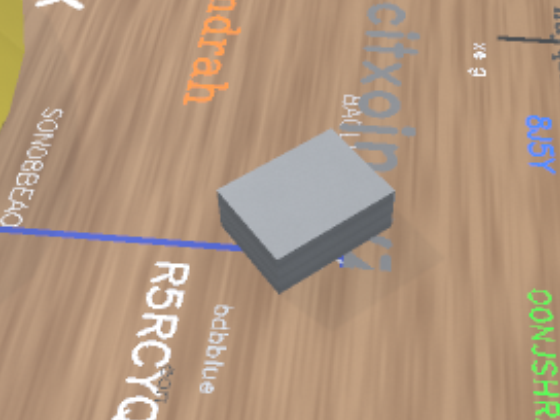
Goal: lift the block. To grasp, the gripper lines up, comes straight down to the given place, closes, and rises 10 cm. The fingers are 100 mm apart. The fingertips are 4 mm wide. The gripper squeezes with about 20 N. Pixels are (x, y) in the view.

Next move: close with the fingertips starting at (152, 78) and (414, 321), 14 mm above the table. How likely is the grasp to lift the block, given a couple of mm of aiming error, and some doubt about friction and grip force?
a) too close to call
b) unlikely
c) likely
a
